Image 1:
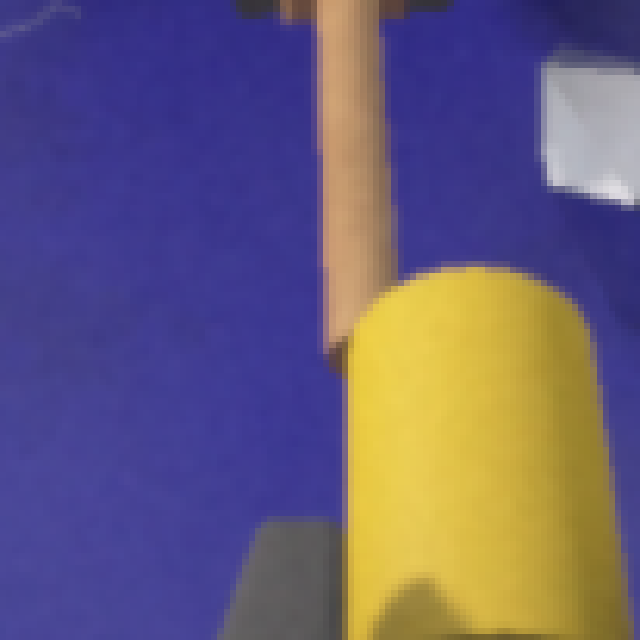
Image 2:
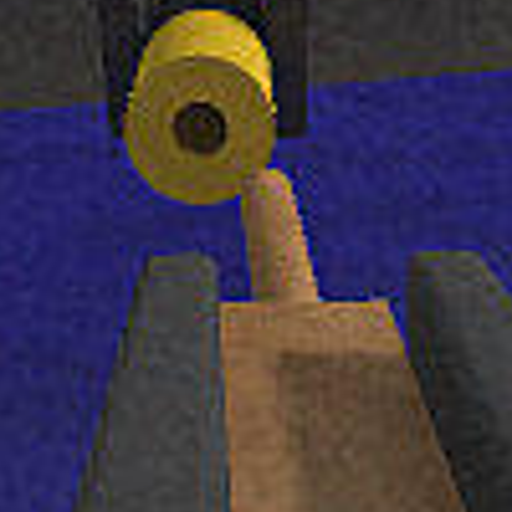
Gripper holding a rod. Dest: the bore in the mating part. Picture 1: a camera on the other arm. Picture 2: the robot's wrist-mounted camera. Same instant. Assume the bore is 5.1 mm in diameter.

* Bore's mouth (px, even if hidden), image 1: [470, 355]
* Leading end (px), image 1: [365, 357]
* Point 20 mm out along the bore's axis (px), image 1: [453, 123]
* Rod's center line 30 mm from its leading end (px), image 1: [349, 42]
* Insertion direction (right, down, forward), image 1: [0.00, 0.56, -0.83]
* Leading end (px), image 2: [266, 194]
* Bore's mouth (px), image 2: [199, 129]
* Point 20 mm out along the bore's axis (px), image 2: [193, 199]
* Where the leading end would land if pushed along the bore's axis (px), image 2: [265, 180]
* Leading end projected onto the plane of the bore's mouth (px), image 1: [365, 411]
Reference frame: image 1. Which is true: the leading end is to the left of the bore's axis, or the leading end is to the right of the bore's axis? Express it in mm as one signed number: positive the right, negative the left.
-6
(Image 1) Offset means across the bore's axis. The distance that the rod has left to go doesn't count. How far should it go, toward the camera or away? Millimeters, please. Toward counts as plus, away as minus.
+4 mm
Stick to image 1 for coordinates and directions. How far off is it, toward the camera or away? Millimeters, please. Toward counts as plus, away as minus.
-4 mm
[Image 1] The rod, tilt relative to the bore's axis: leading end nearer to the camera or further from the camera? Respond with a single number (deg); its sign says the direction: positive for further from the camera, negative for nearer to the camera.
1
